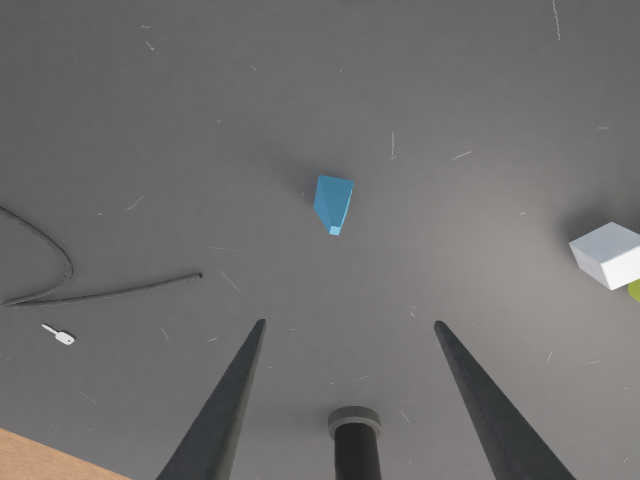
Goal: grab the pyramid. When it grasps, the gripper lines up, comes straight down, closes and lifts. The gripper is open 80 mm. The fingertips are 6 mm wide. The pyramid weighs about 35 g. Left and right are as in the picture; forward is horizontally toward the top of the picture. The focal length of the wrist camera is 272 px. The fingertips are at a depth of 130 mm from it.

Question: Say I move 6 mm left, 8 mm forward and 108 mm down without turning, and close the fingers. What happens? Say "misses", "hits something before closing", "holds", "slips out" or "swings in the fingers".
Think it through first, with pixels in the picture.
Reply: Open fingertips: (284, 216) and (383, 215)
Their height above the table: 57 mm
Way in: clear.
The fingers overlap it by 21 mm from their tips.
Width at the pads: 14 mm
Once gripped, the pads press on it about 15° from head-on.
Weight: about 35 g
Center of mass: (333, 203), 3 mm horizontally from the middle of where it's gripped
The pads can hold that.
Answer: holds

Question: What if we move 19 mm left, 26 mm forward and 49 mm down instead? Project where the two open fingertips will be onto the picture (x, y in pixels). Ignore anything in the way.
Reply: (247, 228) and (382, 228)

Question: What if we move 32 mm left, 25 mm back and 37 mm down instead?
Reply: (231, 306) and (355, 307)

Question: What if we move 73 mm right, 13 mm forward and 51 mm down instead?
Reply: (399, 248) and (532, 248)

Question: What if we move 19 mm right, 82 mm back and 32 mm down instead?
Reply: (311, 371) and (422, 373)

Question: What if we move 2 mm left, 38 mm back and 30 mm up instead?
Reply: (257, 432) and (435, 436)

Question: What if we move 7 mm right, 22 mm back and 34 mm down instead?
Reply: (291, 307) and (420, 308)

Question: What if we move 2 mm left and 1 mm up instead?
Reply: (261, 324) and (430, 325)

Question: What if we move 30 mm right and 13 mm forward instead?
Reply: (328, 303) and (507, 304)
